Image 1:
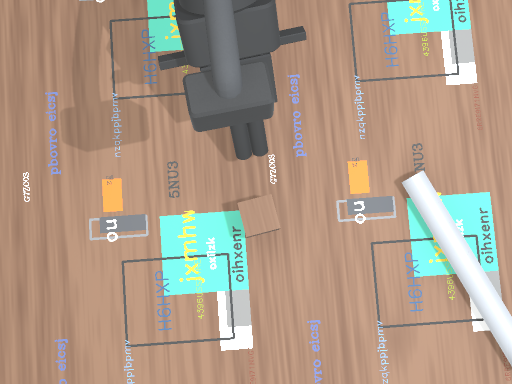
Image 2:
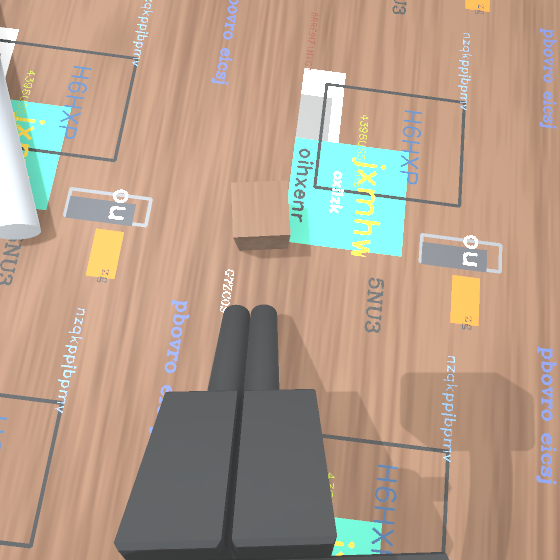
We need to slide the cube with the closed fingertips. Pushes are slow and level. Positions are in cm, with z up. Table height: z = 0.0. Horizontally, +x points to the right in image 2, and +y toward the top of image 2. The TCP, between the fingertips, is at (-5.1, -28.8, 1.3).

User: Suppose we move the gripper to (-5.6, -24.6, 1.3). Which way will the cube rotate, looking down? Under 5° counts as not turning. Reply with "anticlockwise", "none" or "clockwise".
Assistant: clockwise

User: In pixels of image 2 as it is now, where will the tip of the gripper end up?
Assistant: (243, 232)

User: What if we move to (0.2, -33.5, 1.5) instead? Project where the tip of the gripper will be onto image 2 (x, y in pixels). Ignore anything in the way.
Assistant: (371, 427)

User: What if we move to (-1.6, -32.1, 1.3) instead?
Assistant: (330, 393)
